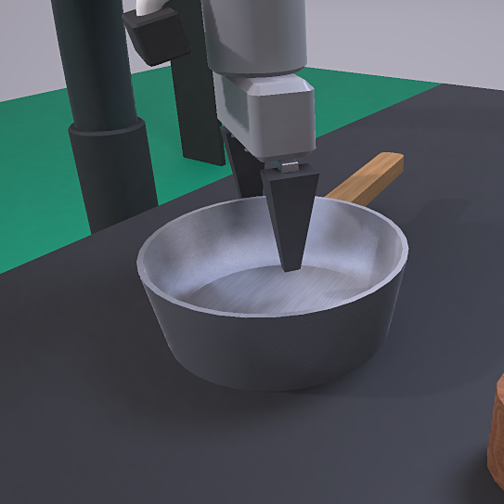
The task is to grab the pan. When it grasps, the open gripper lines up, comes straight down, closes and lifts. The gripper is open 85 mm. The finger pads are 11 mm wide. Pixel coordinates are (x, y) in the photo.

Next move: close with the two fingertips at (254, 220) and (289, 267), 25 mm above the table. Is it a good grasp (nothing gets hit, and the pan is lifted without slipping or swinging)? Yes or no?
No
